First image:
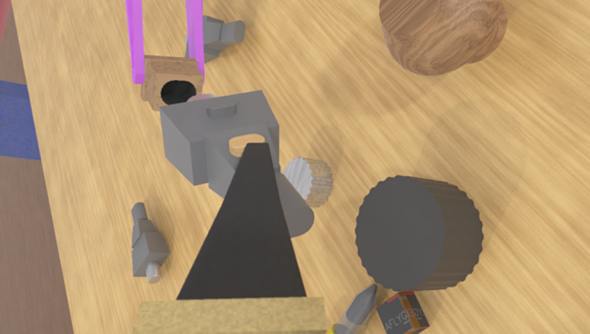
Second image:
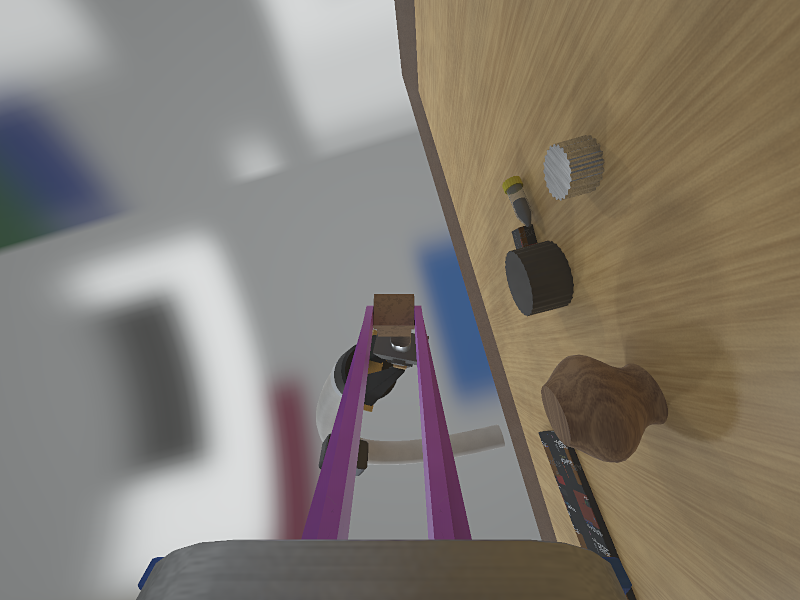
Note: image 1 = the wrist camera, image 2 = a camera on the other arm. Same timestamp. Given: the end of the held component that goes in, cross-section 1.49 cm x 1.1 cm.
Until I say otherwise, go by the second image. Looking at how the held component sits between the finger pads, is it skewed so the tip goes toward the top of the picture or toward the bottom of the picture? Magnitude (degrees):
2 degrees down
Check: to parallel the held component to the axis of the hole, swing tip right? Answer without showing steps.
Yes
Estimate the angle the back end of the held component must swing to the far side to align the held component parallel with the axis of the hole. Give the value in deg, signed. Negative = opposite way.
-3
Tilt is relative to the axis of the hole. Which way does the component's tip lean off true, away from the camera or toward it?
Toward
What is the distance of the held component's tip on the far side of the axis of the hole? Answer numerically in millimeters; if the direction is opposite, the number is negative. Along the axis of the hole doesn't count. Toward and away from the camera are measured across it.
-2.7
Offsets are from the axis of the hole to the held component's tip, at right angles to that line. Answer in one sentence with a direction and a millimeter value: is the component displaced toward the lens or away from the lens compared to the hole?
It is displaced 2.7 mm toward the lens.
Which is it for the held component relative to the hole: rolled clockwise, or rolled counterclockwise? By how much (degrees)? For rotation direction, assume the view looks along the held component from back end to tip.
11 degrees counterclockwise
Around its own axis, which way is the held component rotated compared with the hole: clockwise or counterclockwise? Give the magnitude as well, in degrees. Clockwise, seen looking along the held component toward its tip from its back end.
11 degrees counterclockwise
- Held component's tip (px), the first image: [202, 106]
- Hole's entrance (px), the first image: [178, 93]
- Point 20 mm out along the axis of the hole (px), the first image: [189, 109]
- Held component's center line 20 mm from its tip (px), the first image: [217, 128]
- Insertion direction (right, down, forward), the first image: [-0.39, -0.43, 0.81]
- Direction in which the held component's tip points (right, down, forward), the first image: [-0.41, -0.48, 0.78]
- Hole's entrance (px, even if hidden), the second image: [394, 323]
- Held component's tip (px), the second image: [400, 339]
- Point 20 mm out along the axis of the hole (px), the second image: [395, 334]
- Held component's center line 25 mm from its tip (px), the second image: [401, 347]
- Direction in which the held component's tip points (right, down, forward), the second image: [-0.03, -0.37, -0.93]
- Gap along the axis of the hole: 23.6 mm
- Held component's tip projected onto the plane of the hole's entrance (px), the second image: [400, 327]
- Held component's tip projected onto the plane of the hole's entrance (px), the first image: [188, 87]
